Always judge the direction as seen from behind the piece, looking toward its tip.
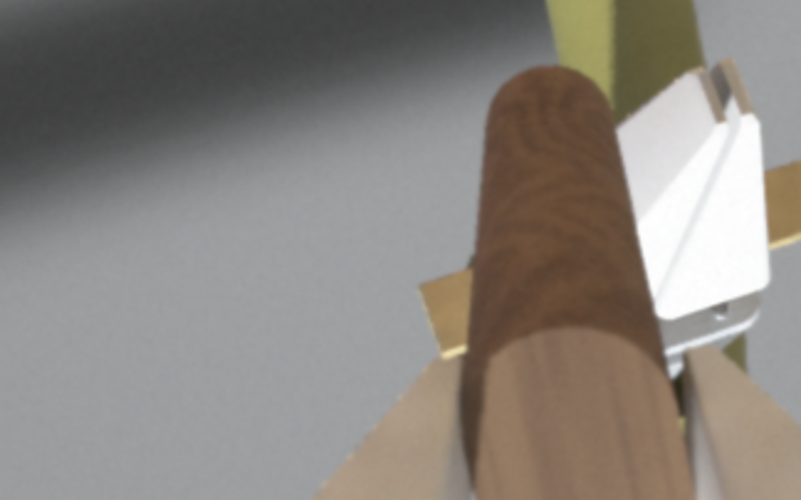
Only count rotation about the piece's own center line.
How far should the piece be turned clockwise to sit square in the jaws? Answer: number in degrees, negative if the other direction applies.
9
